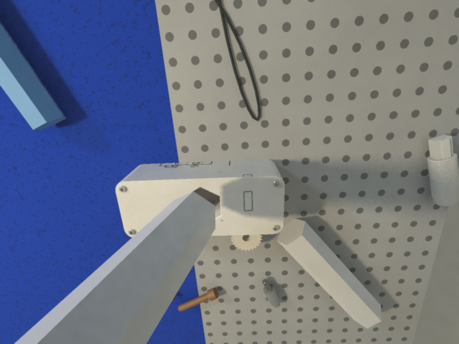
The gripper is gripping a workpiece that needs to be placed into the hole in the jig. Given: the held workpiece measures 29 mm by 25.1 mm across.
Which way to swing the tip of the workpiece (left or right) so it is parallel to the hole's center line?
Left

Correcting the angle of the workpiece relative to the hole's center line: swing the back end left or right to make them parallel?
Right

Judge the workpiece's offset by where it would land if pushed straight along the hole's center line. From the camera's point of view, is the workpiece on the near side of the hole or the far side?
The near side.

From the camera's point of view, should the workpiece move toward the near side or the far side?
Toward the far side.

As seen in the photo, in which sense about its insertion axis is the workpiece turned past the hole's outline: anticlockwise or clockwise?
clockwise

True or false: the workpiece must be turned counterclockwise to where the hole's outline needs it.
True

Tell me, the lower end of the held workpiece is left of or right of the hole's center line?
Left

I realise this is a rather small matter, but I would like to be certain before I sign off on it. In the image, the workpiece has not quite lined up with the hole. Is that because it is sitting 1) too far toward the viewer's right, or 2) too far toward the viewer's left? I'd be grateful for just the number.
2

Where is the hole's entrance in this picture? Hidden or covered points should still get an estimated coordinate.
(202, 206)

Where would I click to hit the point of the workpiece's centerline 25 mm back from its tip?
(173, 239)

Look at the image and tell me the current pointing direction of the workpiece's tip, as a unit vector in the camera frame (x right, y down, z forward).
[0.27, -0.32, 0.91]

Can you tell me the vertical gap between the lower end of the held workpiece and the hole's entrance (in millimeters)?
28.0

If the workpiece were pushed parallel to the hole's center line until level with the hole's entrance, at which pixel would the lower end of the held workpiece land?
(200, 193)

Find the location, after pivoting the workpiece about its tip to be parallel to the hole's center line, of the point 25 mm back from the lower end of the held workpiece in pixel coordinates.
(186, 240)

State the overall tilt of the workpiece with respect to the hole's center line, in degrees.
14.3

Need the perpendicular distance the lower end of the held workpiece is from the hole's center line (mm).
10.1
